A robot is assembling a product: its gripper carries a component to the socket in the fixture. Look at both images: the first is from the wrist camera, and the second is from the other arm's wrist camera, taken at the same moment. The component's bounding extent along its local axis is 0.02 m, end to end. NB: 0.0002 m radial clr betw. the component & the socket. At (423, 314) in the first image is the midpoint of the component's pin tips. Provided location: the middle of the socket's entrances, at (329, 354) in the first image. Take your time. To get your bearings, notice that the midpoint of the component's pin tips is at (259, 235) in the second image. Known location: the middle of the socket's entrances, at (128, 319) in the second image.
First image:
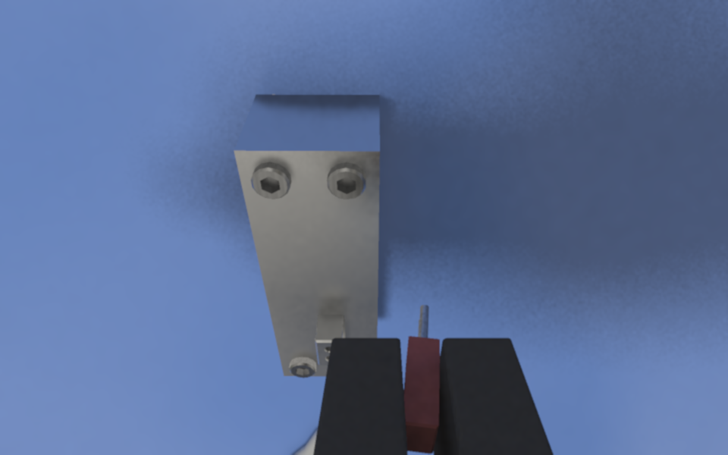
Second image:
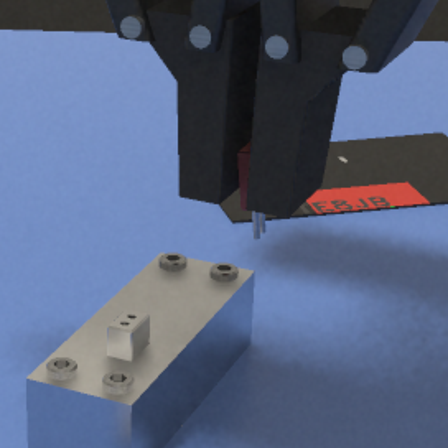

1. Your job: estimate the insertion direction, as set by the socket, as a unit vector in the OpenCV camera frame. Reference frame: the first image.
[0.02, -0.67, 0.74]
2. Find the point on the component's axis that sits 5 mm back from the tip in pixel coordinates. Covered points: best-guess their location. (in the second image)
(258, 213)
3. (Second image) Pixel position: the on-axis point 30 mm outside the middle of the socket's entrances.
(129, 187)
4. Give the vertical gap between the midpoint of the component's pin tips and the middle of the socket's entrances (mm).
11 mm
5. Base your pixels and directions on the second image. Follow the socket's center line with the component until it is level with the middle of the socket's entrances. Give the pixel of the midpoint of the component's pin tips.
(257, 281)
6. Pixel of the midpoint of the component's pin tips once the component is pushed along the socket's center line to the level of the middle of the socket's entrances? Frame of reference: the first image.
(419, 263)
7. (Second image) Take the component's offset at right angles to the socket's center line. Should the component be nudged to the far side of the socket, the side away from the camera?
No
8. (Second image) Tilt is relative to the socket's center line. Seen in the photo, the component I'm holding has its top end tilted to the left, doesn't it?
Yes
